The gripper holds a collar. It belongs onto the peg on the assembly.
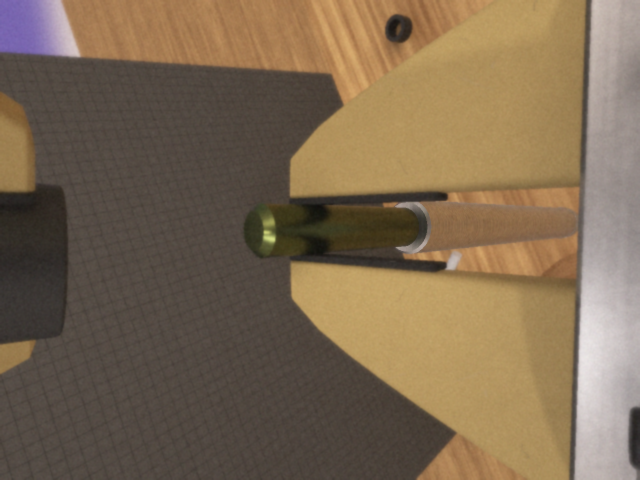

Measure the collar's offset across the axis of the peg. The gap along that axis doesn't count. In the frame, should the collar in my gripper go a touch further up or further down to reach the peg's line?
up

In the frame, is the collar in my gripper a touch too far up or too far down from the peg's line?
down

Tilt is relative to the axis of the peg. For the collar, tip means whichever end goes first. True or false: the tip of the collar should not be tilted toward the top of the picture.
False

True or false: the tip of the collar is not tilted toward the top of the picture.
True

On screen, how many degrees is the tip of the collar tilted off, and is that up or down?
3°, down

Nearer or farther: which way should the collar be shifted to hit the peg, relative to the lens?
Nearer

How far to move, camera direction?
3.0 mm toward the camera.
